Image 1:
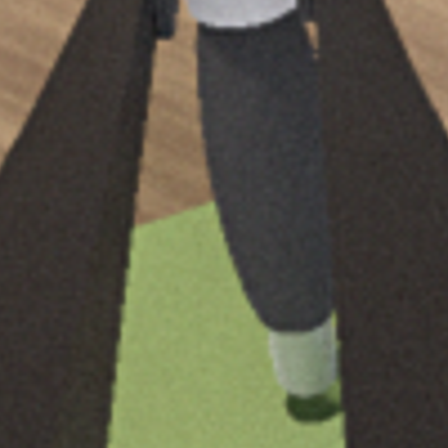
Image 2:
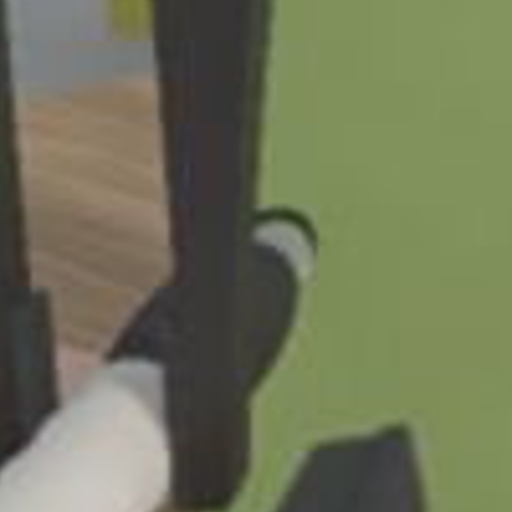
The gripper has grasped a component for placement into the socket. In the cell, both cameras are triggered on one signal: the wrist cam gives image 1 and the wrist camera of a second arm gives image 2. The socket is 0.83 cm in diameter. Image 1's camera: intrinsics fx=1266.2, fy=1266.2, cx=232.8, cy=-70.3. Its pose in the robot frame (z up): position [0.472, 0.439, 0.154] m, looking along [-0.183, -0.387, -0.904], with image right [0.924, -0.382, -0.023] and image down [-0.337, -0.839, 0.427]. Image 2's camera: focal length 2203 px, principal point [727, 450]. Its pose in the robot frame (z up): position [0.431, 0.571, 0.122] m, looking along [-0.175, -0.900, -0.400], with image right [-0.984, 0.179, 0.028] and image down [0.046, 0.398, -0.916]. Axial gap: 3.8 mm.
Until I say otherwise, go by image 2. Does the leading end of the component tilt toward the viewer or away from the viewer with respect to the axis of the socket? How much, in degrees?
0°
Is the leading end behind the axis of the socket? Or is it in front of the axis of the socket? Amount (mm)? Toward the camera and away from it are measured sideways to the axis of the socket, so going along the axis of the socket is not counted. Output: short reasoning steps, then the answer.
Image 2: leading end at [280, 252], socket at [279, 243]
Image 1: leading end at [307, 372], socket at [319, 393]
Let g be the gap along the axis, d the offset away from image 2's camera, and s the offset to the right in image 2
s ≈ 0.1 mm
In image 2 it looks 1.0 mm out along the axis: 0.31 g + 0.95 d = 1.0
In image 1 it looks 2.7 mm out along the axis: 0.74 g + 0.63 d + 0.25 s = 2.7
Solving: g = 3.8 mm, d = -0.2 mm
Answer: 0.2 mm in front
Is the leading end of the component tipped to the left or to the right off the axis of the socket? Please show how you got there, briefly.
Leading end at [280, 252]
50 mm back along its center line: [137, 423]
If it were straight, that would be at [277, 431]
The difference has a component of 141.2 px to the left
At about 11.65 px/mm, that's 141.2 / 11.65 = 12.1 mm
Its tail end leans asin(12.1 / 50) = 14° that way, so its leading end points to the right
Answer: Right
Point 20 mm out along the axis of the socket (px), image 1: [254, 266]
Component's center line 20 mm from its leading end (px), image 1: [284, 234]
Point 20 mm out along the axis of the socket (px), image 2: [278, 304]
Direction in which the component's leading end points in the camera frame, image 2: [0.06, -0.38, 0.92]
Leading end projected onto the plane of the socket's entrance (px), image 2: [280, 241]
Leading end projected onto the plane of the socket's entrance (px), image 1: [319, 395]
